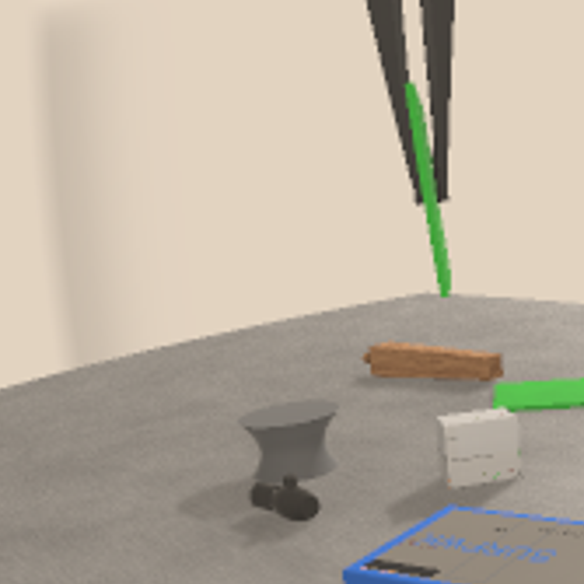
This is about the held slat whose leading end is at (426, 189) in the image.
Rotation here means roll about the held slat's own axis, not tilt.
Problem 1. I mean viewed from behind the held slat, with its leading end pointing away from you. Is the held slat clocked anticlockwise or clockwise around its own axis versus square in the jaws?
Clockwise

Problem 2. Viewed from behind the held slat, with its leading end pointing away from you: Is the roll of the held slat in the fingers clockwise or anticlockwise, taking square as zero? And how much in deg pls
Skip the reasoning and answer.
Clockwise, 3°

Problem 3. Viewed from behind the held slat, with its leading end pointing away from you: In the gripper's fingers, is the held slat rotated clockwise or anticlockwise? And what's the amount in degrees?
Clockwise, 3°
